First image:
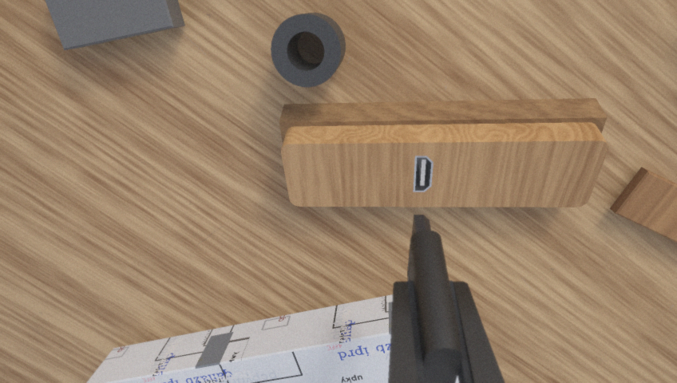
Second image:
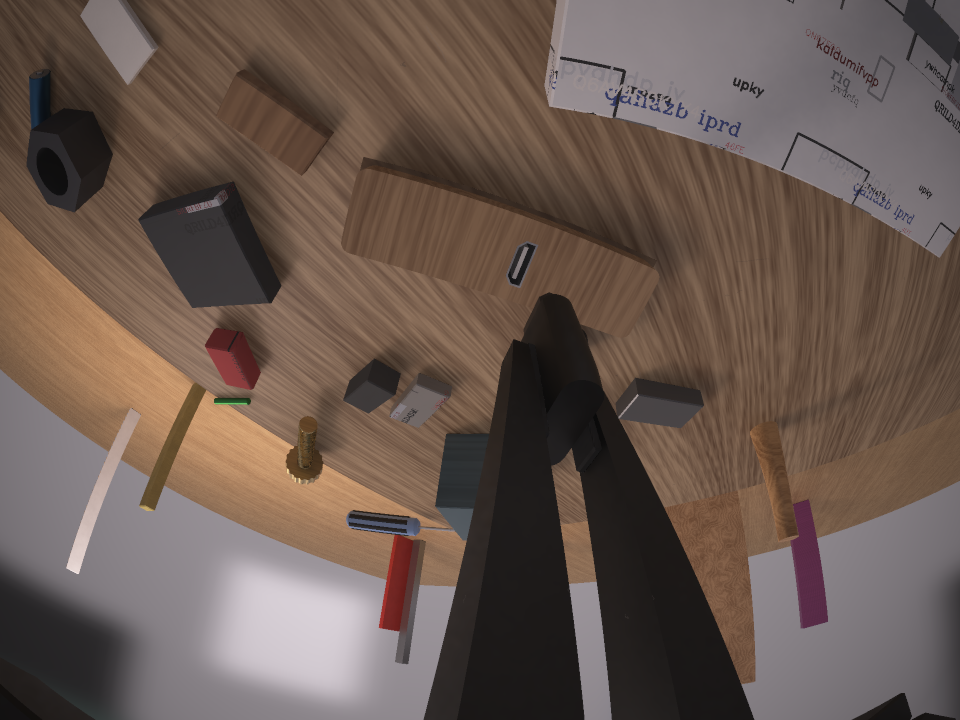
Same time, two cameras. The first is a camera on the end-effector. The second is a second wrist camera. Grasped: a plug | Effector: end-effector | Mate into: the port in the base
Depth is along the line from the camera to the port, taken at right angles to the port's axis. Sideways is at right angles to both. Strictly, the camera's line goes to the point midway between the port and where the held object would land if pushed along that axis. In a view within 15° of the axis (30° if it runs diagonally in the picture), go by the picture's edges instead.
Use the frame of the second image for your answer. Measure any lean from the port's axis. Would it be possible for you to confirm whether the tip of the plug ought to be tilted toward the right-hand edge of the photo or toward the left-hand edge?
It ought to be tilted toward the left-hand edge.
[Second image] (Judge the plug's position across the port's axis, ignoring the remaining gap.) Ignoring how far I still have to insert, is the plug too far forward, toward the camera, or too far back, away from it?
It's too far back.
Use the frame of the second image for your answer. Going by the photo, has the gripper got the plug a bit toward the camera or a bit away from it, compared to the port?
A bit away from the camera, 4 mm.
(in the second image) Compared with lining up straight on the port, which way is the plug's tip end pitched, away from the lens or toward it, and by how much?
Away from the lens, 2°
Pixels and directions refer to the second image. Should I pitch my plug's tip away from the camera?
No.
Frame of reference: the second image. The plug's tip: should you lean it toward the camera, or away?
toward
